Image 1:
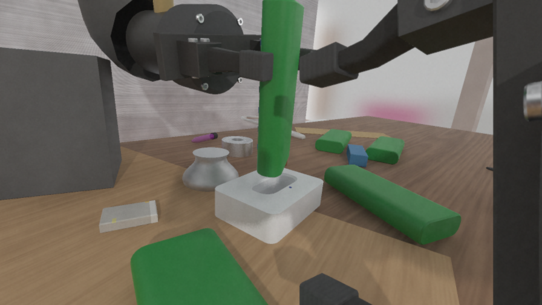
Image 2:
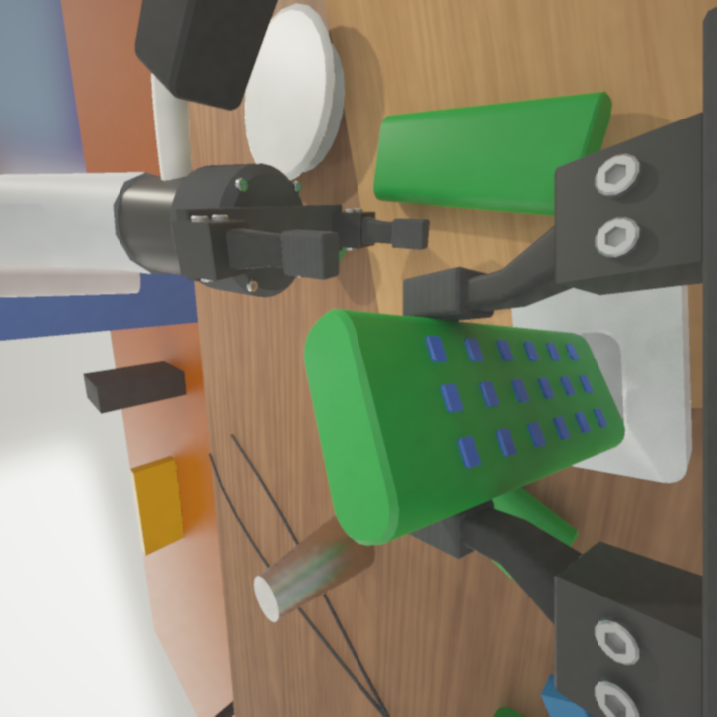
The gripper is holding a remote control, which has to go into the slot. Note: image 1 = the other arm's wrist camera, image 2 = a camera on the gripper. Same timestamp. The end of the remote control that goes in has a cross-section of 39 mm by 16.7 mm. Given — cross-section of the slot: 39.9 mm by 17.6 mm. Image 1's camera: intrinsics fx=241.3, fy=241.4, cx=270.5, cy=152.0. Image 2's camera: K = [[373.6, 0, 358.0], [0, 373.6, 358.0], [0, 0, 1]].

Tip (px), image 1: [273, 163]
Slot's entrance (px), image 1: [274, 182]
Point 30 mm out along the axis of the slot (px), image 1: [278, 142]
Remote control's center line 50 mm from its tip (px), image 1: [278, 91]
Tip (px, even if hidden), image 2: [579, 390]
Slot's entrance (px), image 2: [592, 388]
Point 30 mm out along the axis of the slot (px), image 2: [564, 409]
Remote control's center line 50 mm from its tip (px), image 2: [494, 401]
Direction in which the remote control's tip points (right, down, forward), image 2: [0.78, 0.00, 0.62]
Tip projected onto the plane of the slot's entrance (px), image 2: [592, 381]
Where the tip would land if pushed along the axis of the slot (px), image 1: [272, 183]

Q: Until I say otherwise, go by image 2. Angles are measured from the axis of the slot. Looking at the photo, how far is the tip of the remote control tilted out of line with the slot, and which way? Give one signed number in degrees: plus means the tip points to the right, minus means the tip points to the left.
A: 7°

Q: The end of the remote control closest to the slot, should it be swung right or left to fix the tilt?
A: It should be swung left.

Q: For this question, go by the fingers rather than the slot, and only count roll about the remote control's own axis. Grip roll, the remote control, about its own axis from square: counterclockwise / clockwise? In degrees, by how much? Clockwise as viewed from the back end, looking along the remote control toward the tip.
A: Counterclockwise, 22°

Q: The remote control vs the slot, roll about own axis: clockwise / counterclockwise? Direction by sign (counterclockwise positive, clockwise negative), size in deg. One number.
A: 22

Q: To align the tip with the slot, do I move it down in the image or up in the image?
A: Down

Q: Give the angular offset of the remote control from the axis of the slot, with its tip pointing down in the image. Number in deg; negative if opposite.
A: 8

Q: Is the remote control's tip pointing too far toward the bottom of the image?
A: Yes
